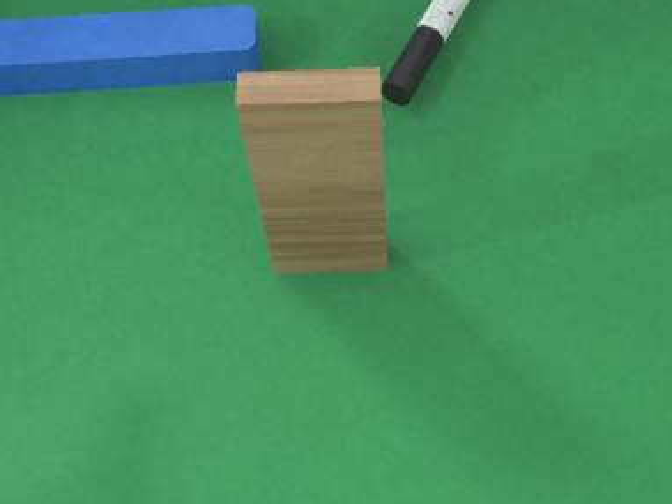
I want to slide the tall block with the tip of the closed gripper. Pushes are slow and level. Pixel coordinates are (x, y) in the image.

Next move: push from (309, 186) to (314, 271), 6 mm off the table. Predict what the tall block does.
It slides, and turns counterclockwise by about 55° (seen from above).
